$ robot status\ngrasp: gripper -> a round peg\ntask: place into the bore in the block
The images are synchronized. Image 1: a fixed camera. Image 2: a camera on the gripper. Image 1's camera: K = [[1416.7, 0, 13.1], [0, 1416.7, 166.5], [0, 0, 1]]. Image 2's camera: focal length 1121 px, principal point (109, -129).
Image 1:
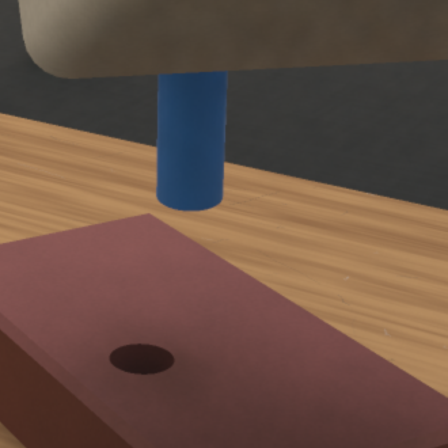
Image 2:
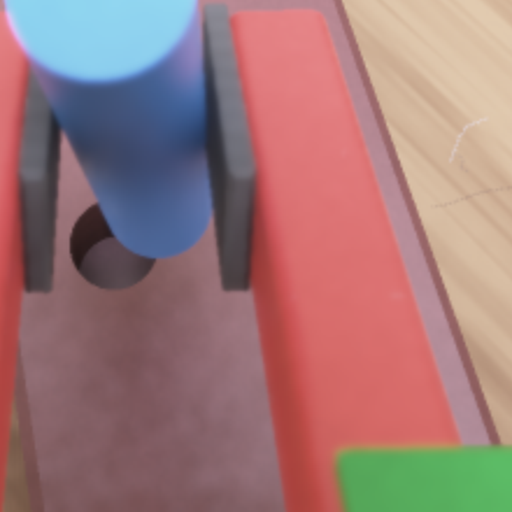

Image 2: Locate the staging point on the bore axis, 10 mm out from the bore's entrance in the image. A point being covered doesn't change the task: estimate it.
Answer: (110, 219)
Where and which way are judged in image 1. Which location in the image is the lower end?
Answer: (189, 195)
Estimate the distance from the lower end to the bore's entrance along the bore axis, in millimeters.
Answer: 30 mm
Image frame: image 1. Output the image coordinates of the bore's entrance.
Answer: (141, 358)
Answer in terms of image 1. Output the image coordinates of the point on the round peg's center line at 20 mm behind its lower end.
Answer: (192, 79)
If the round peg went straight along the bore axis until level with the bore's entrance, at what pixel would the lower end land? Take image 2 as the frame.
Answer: (160, 281)
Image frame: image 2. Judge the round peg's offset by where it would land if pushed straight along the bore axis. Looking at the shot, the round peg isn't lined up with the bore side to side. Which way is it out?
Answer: Right
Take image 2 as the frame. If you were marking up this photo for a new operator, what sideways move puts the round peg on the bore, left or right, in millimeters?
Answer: Left, 6 mm
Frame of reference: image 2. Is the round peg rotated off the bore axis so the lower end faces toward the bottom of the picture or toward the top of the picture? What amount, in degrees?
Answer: up, 5°
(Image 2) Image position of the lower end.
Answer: (158, 202)
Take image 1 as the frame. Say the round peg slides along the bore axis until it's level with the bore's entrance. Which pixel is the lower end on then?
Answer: (182, 366)
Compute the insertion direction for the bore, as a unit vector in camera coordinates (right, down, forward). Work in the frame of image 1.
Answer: [0.00, 0.94, 0.35]
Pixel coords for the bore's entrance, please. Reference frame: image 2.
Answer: (114, 243)
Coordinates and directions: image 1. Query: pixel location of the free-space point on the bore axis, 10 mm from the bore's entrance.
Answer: (143, 304)
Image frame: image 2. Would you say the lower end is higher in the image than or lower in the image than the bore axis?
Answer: lower
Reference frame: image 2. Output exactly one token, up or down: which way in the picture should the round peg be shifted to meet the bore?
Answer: up
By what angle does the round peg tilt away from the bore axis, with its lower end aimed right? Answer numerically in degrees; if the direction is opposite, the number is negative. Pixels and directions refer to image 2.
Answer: 3
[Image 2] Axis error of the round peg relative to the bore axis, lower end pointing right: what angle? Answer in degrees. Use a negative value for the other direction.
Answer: 3
